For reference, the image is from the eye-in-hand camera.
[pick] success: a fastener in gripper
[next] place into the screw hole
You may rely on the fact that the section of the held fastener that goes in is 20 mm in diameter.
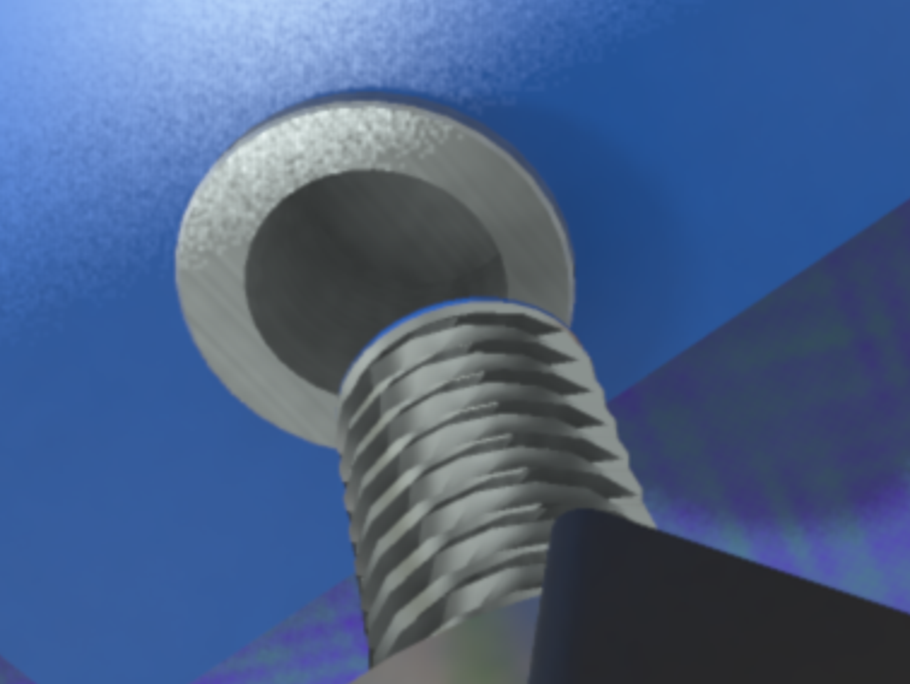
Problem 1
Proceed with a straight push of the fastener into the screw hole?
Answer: Not yet. Swing the fastener's back end 18° left and 8° toward the camera, pivoting on its tip. Shift the fastener 9 mm left. Then slide it straight in.

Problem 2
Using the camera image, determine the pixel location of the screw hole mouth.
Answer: (377, 290)

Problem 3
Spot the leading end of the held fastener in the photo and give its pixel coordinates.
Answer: (466, 394)

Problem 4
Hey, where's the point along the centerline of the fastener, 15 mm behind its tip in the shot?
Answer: (504, 540)

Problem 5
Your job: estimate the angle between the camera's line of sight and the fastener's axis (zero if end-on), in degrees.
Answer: 42

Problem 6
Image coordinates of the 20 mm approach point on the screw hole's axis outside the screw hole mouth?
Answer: (331, 413)

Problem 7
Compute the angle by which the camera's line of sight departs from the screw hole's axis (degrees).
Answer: 27

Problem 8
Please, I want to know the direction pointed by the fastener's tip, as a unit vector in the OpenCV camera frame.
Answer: [-0.32, -0.56, 0.76]

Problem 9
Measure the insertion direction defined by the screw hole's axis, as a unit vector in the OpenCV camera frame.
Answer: [-0.08, -0.39, 0.92]

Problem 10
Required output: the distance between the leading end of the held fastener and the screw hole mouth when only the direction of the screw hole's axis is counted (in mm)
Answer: 12

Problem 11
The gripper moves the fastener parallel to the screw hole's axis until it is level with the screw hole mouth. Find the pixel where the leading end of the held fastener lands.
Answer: (480, 322)
